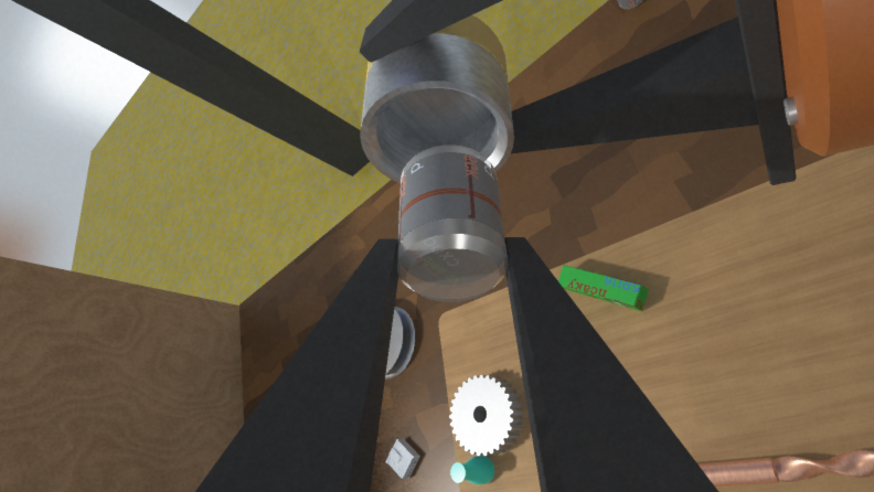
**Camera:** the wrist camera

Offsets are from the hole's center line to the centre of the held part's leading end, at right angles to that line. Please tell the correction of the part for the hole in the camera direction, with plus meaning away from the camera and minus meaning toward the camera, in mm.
-5 mm

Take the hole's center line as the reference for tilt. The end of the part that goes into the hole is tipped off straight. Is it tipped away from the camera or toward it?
away

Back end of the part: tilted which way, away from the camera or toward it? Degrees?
Toward the camera, 7°

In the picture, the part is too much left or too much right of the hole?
Too much right

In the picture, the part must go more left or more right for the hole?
More left

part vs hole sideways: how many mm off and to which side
3 mm, right
